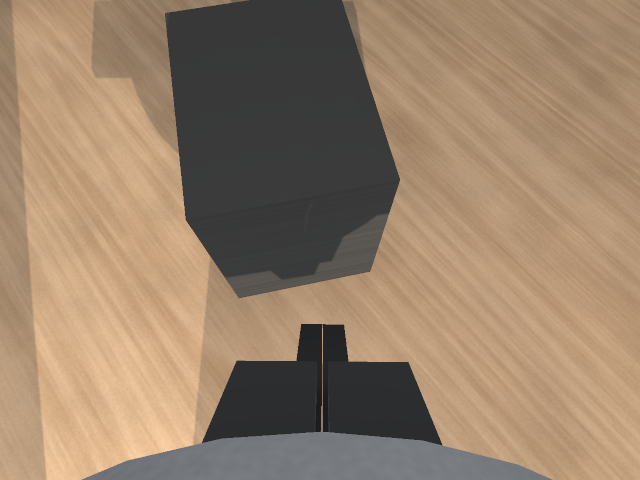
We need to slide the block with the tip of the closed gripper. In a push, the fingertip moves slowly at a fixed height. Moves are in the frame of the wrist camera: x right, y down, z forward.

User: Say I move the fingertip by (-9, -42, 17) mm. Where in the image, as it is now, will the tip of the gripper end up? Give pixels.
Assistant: (294, 210)

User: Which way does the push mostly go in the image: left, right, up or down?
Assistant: up

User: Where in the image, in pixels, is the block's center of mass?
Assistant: (282, 160)

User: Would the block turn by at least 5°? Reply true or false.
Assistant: false

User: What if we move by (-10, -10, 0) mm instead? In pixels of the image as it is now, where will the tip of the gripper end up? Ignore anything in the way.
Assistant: (288, 318)

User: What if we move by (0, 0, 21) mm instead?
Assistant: (322, 337)

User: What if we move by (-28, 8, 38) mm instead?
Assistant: (247, 348)

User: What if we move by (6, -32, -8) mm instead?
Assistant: (347, 239)
